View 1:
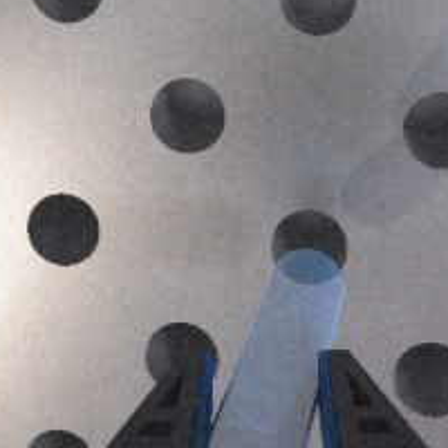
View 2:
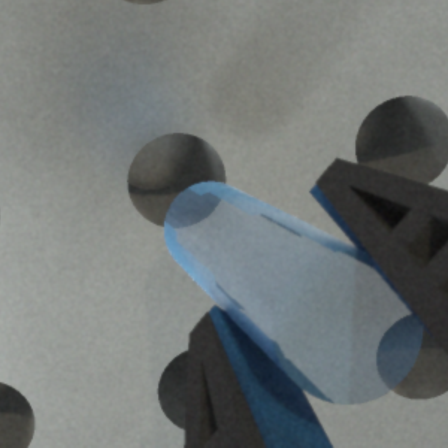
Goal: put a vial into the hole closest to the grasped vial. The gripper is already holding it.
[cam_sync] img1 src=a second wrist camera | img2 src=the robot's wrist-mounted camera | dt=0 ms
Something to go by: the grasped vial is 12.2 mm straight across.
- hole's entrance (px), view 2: (176, 181)
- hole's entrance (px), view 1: (309, 247)
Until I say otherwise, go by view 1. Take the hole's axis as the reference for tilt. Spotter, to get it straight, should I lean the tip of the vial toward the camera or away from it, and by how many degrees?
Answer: Away from the camera, 5°
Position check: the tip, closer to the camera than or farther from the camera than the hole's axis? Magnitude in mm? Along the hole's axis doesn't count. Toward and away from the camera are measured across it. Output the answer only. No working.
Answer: closer, 2 mm
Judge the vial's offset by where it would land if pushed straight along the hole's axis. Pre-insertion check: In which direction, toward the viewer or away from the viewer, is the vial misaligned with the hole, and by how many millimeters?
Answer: Toward the viewer, 2 mm
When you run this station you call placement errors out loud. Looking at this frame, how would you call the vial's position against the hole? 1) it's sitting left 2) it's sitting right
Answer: 2
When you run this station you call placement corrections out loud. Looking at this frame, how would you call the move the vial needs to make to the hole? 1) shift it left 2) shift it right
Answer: 1
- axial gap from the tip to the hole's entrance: 14 mm
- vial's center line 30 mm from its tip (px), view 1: (266, 416)
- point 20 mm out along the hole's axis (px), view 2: (213, 232)
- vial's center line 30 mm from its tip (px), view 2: (302, 295)
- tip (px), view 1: (309, 279)
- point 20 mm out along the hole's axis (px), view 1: (303, 308)
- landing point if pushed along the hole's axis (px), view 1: (313, 238)
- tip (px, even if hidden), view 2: (209, 227)
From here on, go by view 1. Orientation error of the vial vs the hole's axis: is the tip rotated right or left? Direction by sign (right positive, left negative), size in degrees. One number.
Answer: 8
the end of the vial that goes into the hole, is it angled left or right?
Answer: right
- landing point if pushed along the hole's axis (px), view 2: (183, 191)
